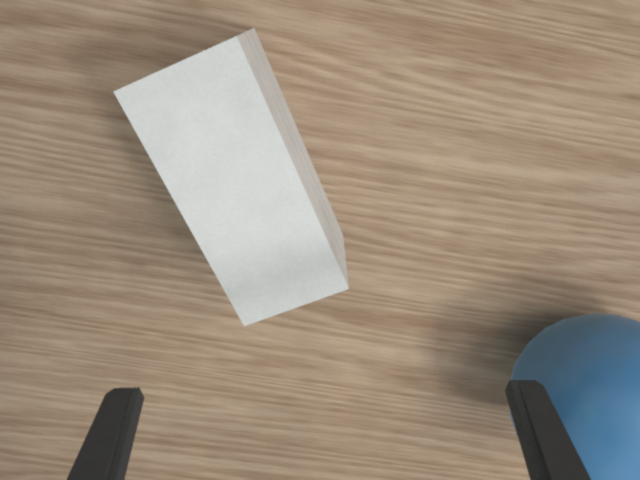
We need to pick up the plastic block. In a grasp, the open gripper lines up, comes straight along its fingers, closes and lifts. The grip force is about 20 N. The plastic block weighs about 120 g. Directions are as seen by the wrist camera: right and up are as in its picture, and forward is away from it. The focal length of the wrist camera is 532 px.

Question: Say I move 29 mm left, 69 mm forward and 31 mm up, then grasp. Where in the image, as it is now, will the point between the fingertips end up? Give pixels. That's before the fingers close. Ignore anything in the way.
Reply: (240, 246)

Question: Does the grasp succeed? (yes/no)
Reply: yes

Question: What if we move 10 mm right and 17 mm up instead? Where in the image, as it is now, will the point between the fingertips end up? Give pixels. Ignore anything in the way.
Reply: (370, 309)

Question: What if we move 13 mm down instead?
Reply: (325, 446)
